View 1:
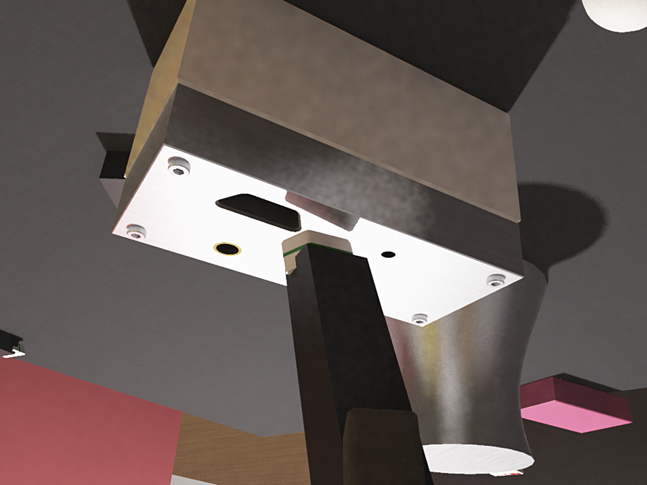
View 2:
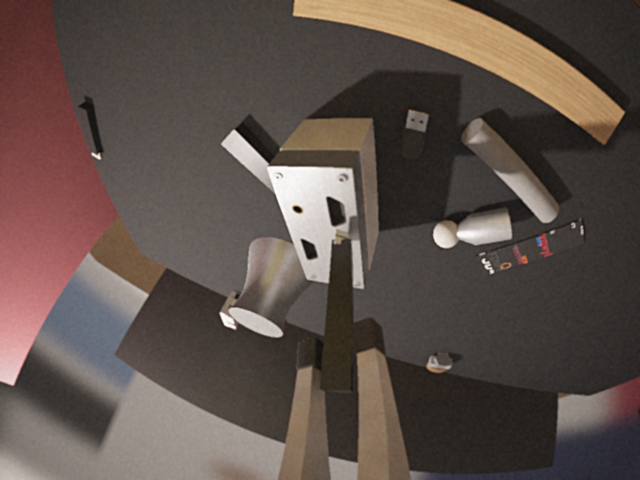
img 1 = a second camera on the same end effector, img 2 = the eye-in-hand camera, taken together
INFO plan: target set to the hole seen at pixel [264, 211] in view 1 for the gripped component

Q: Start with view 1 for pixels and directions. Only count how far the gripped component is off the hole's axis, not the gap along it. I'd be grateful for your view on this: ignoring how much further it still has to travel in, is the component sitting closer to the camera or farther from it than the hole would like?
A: farther

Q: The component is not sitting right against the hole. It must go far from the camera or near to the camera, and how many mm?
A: Near to the camera, by 3.4 mm.

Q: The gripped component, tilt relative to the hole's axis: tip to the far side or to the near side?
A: far side

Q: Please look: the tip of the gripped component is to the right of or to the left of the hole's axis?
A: right

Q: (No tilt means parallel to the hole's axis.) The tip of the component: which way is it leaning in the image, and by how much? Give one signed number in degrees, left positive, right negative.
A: 12°

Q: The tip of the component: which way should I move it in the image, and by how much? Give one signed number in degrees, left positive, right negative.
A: -12°

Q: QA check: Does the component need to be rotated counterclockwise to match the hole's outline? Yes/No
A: Yes

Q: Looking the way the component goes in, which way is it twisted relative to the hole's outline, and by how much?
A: Clockwise, 2°

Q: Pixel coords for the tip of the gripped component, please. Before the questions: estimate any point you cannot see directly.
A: [321, 242]

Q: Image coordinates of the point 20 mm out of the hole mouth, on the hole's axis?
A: [254, 286]

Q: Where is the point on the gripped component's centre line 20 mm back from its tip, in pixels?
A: [336, 312]

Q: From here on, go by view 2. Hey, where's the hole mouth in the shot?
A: [336, 212]

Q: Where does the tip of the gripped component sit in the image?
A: [343, 238]

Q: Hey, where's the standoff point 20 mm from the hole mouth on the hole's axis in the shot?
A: [326, 240]

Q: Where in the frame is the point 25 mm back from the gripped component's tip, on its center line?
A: [342, 278]

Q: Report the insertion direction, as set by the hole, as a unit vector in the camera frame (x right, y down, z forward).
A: [0.30, -0.74, 0.61]

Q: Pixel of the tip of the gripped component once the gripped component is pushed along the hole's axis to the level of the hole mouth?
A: [345, 232]

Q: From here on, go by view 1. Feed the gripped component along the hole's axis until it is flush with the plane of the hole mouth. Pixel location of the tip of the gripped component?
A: [323, 224]

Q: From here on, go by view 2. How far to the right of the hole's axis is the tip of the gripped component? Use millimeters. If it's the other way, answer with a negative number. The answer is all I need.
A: +8.0

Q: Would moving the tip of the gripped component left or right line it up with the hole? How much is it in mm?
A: 8.0 mm left
